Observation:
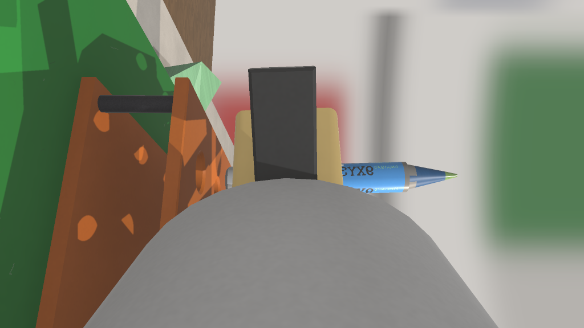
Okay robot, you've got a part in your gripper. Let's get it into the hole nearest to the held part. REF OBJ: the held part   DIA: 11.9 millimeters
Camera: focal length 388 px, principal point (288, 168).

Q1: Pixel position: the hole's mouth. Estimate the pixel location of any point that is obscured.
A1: (217, 194)
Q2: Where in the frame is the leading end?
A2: (227, 181)
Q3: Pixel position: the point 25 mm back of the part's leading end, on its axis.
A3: (291, 180)
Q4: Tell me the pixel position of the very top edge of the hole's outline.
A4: (217, 178)
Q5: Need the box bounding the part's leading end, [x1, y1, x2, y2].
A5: [225, 169, 229, 194]
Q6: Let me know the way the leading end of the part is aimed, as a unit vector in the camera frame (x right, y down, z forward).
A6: [-1.00, 0.03, 0.02]
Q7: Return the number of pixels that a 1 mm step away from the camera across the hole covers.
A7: 0.5
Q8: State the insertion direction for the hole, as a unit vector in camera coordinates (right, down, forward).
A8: [-1.00, -0.01, 0.00]
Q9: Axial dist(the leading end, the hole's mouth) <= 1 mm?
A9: No
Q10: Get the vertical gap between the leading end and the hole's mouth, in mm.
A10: 3.6 mm
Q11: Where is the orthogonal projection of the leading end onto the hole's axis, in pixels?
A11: (226, 194)
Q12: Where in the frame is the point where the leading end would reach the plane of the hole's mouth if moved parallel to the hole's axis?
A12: (218, 181)
